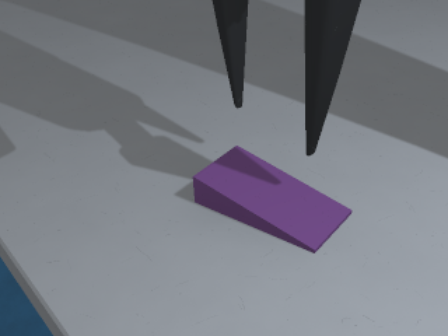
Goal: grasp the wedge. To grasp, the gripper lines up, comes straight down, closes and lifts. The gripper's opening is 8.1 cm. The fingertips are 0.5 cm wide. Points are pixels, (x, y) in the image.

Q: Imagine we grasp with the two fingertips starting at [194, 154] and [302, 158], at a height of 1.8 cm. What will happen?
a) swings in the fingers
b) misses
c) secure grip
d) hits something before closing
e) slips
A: e
